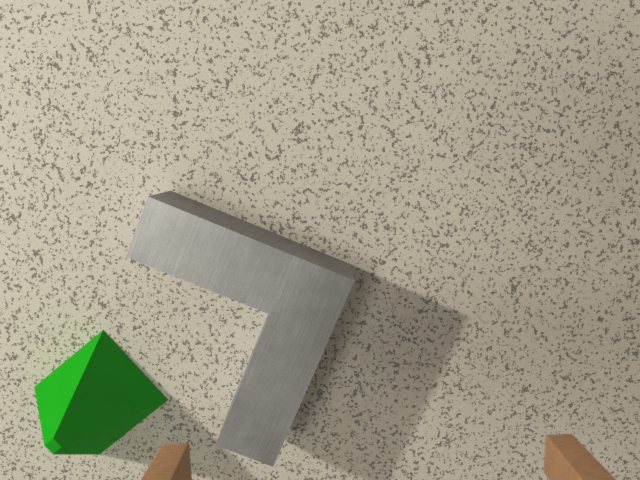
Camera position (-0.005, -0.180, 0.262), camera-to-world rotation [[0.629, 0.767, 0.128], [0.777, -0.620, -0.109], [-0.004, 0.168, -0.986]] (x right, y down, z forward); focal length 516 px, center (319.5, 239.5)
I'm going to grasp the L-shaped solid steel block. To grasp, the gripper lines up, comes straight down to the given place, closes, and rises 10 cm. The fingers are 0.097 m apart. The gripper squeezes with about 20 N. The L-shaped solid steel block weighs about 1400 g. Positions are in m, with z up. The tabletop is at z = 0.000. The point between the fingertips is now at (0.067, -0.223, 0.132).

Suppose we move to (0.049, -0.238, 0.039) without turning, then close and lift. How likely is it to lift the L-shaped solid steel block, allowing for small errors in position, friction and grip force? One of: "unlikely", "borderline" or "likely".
unlikely
